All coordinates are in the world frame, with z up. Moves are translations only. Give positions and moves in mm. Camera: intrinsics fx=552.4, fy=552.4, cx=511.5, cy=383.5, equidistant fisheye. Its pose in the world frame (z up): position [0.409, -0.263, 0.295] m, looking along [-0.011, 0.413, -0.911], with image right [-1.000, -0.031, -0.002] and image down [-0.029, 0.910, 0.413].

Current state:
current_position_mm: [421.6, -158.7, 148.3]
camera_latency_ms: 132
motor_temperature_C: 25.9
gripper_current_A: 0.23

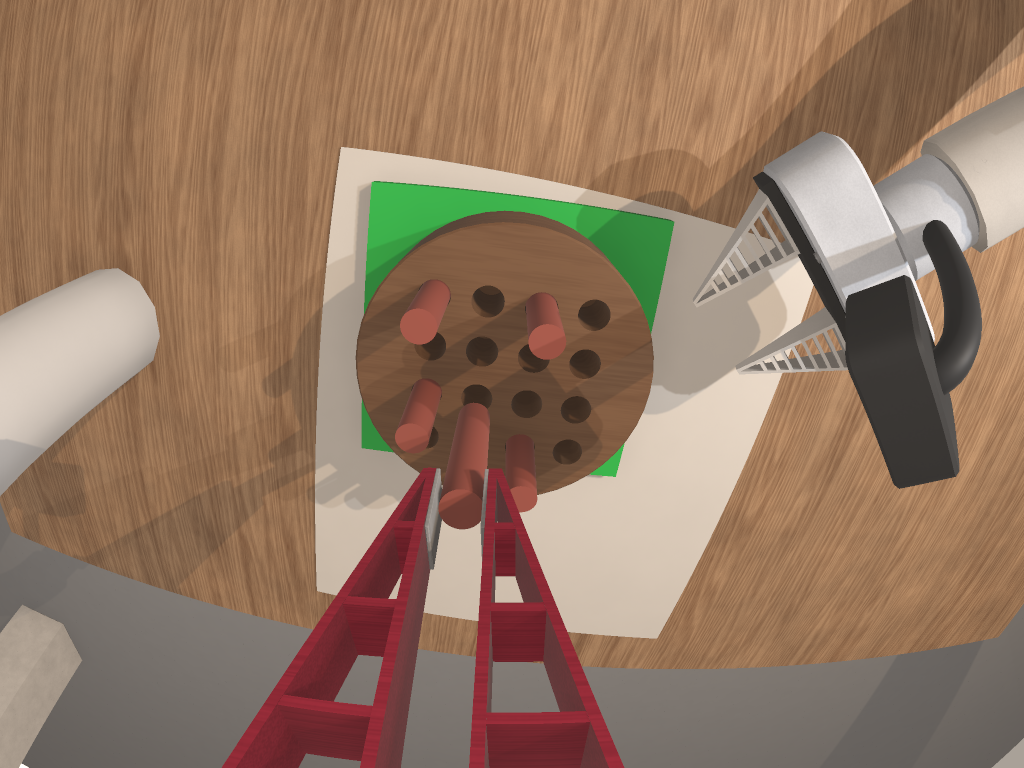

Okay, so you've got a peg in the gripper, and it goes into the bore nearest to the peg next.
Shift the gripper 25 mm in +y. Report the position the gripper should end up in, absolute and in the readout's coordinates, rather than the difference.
[421.6, -133.7, 148.3]
